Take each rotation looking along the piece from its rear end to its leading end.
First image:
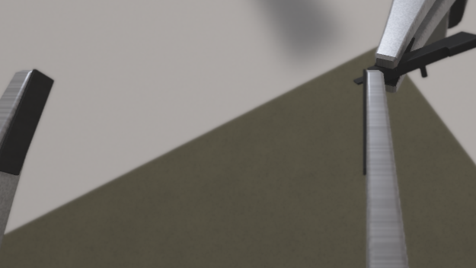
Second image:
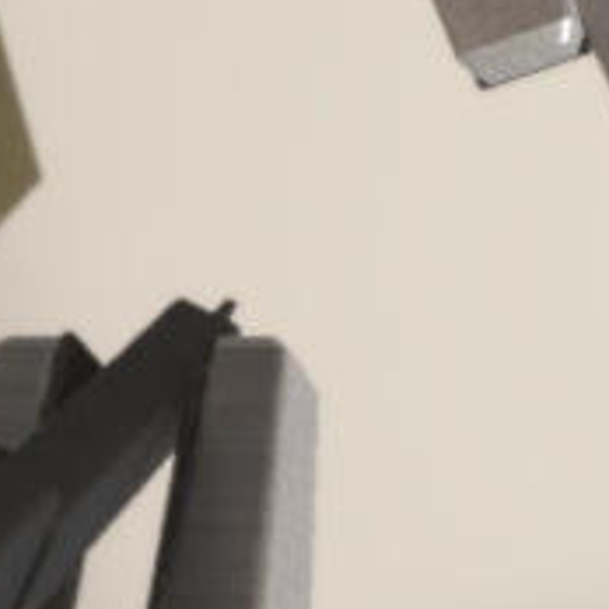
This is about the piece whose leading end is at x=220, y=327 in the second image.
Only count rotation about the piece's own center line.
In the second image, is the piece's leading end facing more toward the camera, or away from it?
Away

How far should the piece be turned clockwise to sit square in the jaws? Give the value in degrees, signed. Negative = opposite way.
-29
